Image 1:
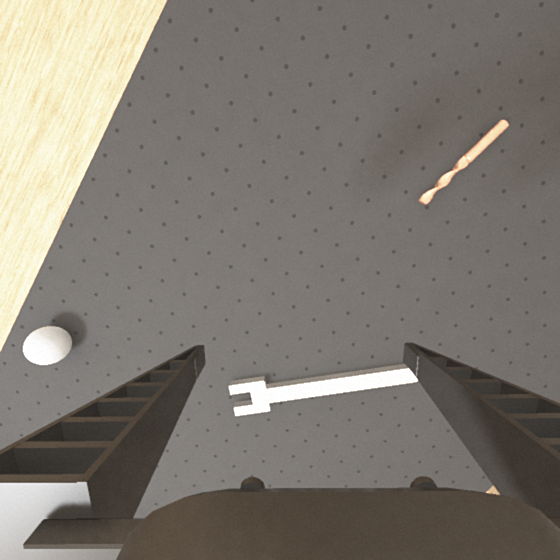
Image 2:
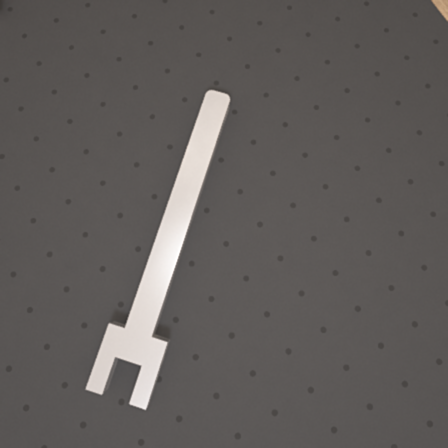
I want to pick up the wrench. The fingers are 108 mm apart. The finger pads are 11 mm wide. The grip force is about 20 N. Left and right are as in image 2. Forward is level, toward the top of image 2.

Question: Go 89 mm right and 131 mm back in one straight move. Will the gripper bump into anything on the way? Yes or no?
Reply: No
